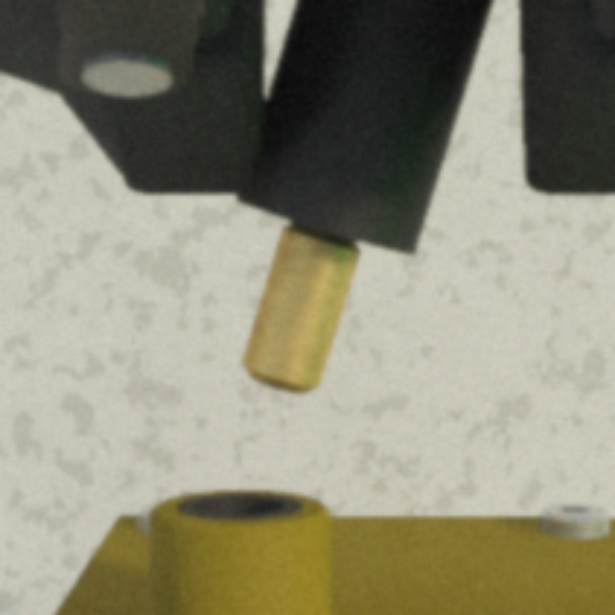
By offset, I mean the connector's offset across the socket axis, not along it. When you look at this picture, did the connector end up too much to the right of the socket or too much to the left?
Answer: right
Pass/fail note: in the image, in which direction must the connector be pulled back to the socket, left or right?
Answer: Left
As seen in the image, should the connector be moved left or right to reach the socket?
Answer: Left
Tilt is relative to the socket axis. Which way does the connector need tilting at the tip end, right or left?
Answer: Right
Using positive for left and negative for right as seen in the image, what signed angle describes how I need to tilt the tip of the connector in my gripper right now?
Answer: -17°
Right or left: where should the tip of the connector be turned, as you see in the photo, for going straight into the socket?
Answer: right
